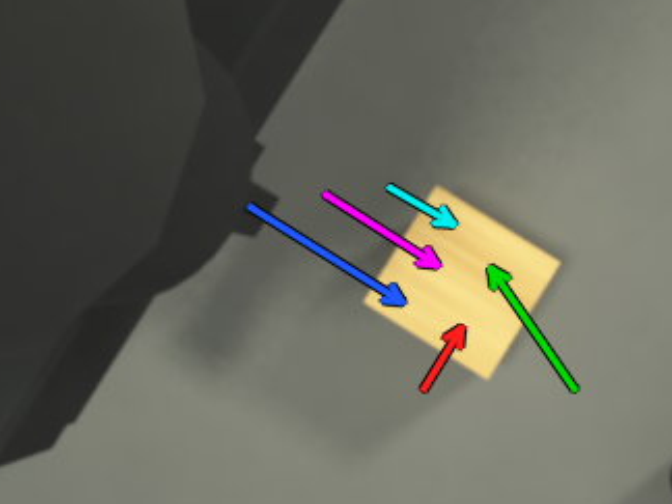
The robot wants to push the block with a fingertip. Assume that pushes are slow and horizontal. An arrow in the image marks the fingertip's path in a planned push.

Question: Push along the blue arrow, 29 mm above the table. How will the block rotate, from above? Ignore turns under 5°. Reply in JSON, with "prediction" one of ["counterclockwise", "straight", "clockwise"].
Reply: {"prediction": "counterclockwise"}
